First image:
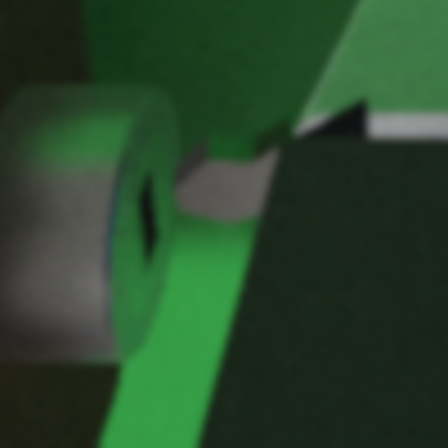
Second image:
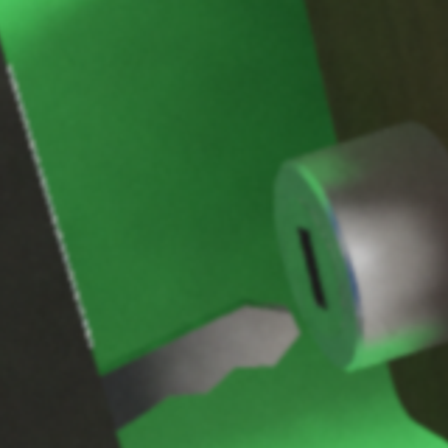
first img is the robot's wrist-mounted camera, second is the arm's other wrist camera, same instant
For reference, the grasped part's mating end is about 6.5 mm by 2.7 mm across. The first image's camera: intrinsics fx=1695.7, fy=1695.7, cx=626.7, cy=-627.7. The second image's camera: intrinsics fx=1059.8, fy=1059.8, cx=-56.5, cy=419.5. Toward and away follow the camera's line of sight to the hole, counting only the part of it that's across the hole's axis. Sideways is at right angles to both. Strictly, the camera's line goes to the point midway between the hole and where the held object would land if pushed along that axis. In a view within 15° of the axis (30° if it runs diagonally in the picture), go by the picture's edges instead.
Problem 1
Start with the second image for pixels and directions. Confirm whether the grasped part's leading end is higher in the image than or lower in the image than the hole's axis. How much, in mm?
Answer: 3.6 mm lower
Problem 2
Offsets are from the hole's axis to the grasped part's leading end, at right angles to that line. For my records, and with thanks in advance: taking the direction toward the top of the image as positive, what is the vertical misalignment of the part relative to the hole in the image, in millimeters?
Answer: -3.6 mm
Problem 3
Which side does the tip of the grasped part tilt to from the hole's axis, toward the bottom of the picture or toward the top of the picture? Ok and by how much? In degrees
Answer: 8 degrees up
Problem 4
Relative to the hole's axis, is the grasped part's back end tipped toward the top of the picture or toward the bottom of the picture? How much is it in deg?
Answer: 8 degrees down
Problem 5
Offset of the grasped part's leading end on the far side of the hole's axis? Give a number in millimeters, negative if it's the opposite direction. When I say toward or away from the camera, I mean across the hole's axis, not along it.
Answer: 0.4
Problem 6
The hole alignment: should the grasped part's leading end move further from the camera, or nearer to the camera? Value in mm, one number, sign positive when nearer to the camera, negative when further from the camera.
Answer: 0.4
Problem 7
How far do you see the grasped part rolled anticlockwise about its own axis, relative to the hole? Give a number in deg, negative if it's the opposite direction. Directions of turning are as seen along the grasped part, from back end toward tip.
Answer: -2
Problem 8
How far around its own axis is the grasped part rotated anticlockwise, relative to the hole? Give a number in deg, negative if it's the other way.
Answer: -2
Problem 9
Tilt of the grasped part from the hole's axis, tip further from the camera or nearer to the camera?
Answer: nearer
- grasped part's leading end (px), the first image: (178, 187)
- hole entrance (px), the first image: (147, 220)
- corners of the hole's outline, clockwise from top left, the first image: (149, 165), (158, 238), (146, 275), (136, 201)
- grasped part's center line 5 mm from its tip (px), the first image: (244, 168)
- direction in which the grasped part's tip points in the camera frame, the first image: [-0.97, 0.24, -0.10]
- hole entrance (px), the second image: (312, 268)
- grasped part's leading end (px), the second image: (292, 319)
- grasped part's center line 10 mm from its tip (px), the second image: (185, 369)
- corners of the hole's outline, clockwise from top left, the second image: (296, 226), (309, 229), (329, 311), (316, 305)
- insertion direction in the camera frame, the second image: [0.95, -0.30, -0.09]
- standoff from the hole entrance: 2.8 mm
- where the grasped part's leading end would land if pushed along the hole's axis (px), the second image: (324, 309)
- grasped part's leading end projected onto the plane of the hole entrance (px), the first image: (141, 187)
